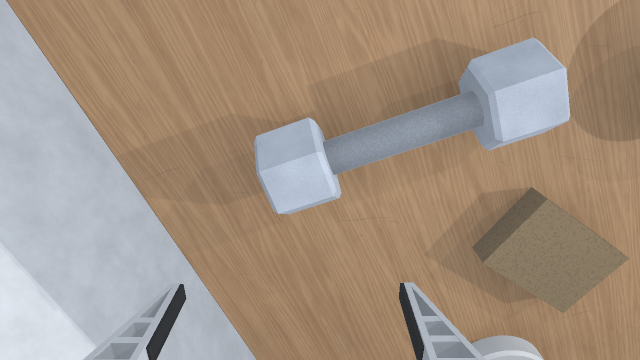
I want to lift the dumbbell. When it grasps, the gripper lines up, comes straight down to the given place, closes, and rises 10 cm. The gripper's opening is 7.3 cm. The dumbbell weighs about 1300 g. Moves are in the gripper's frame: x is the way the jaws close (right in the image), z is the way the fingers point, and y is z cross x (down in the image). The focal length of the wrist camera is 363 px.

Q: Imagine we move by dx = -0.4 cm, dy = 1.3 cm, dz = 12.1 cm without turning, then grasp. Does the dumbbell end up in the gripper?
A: No.

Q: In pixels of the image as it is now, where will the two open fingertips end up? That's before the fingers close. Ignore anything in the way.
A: [244, 183] and [355, 182]

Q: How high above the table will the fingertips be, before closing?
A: 4.0 cm

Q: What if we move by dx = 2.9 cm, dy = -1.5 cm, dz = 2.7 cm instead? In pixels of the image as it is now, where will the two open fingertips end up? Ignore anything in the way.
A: [275, 214] and [460, 213]

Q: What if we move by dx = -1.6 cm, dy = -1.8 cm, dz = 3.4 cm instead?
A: [166, 198] and [345, 197]

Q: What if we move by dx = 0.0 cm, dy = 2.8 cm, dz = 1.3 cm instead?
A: [206, 323] and [387, 322]

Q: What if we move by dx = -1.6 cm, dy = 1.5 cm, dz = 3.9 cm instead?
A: [184, 259] and [344, 259]

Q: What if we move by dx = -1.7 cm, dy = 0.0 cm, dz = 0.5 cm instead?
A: [142, 282] and [349, 281]

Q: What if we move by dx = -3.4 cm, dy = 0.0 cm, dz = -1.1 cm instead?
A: [66, 314] and [298, 313]

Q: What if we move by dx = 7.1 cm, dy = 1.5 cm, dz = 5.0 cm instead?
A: [371, 245] and [522, 244]
